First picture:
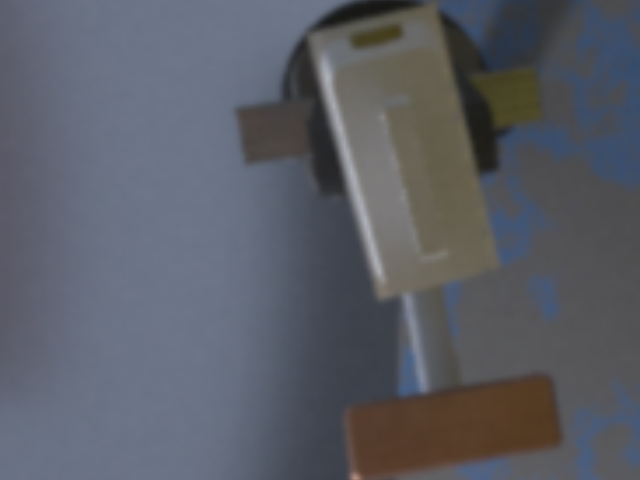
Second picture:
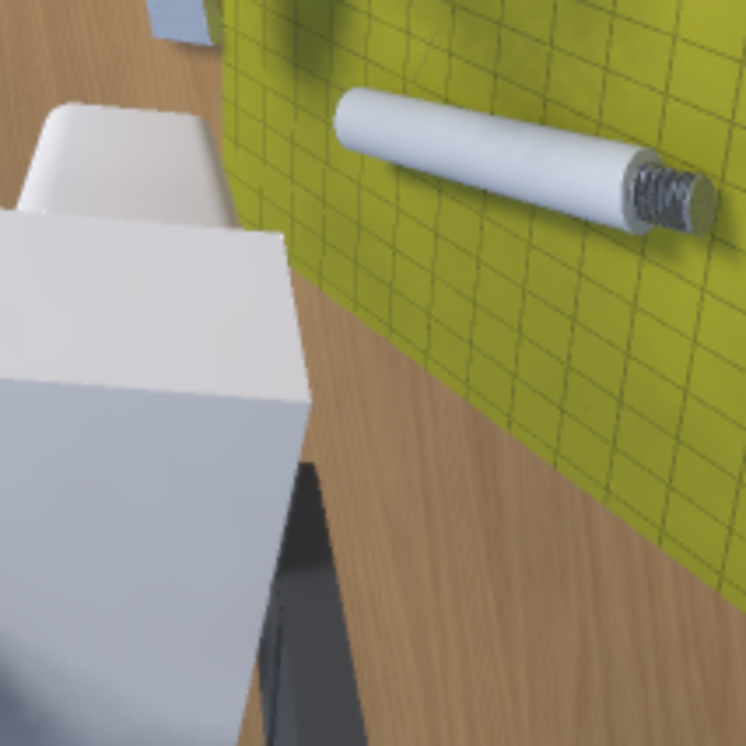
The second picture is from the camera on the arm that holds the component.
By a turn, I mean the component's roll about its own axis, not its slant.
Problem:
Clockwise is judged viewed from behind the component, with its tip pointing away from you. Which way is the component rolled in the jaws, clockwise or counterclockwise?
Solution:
clockwise
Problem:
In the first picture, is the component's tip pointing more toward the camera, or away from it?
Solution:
toward
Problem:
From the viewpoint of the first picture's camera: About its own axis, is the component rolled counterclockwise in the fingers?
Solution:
yes
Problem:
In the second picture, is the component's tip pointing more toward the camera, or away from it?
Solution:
away
